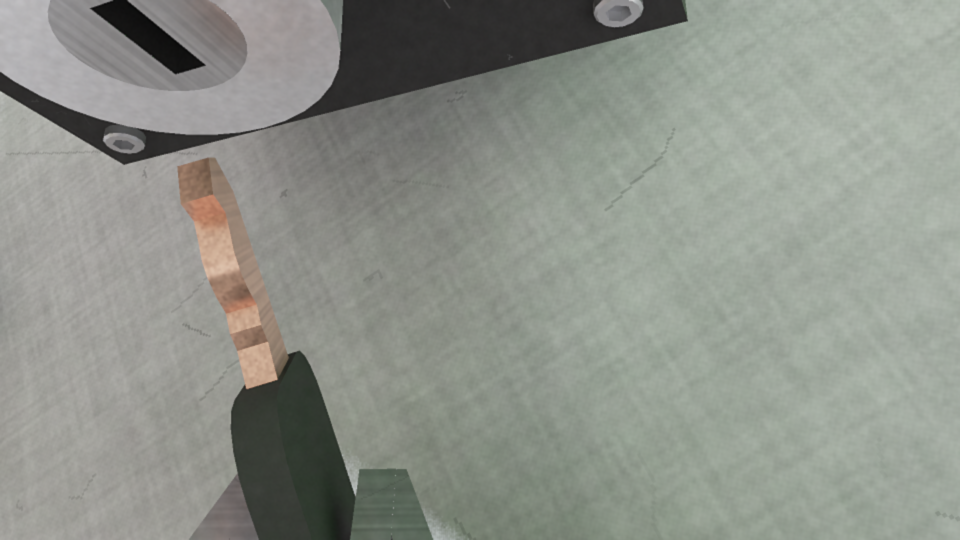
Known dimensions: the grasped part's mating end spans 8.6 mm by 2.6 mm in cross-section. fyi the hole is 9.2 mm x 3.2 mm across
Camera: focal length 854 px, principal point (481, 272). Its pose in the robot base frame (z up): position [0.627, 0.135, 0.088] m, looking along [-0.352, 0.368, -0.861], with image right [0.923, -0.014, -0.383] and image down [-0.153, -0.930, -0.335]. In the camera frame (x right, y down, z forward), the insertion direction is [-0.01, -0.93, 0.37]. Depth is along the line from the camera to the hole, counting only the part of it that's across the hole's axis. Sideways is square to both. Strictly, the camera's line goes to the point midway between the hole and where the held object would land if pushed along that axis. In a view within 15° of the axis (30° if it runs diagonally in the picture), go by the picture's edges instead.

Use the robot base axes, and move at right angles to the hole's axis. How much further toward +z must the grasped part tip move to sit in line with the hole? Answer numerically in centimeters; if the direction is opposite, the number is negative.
0.67
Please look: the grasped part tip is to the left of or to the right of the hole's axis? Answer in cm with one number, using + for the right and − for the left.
0.46
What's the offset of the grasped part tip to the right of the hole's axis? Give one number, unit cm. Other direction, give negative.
0.46
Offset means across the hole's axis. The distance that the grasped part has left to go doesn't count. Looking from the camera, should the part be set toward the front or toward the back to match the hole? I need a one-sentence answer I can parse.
It should be set toward the front.
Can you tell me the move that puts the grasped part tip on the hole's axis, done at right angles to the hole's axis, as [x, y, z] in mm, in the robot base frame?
[0.2, 0.0, 6.7]
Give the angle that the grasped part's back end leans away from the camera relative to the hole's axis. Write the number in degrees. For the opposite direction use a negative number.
23
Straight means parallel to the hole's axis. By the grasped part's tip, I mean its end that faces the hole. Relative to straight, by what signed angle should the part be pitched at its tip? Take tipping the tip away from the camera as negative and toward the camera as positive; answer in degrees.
-23°
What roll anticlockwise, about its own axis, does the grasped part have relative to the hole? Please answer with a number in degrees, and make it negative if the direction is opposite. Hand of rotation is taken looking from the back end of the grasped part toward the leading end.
-24
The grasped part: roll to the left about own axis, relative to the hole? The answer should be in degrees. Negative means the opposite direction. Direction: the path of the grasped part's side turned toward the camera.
-24
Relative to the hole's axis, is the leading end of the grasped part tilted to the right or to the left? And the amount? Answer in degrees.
Left, 26°
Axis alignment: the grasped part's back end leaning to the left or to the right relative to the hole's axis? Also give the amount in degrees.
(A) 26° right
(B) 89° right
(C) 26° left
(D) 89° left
A
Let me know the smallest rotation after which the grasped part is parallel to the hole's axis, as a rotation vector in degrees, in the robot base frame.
[-34, 0, -4]
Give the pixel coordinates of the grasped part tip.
(196, 161)
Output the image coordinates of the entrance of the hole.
(151, 37)
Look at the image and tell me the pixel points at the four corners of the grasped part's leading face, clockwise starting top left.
(177, 166), (208, 157), (215, 157), (184, 166)
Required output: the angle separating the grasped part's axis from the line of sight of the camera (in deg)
86°
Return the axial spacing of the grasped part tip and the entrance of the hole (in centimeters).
0.75 cm
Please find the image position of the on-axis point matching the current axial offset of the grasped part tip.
(138, 121)
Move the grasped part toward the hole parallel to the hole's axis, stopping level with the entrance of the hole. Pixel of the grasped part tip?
(206, 83)
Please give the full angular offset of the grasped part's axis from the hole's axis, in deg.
34°
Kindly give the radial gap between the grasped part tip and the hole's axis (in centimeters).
0.67 cm
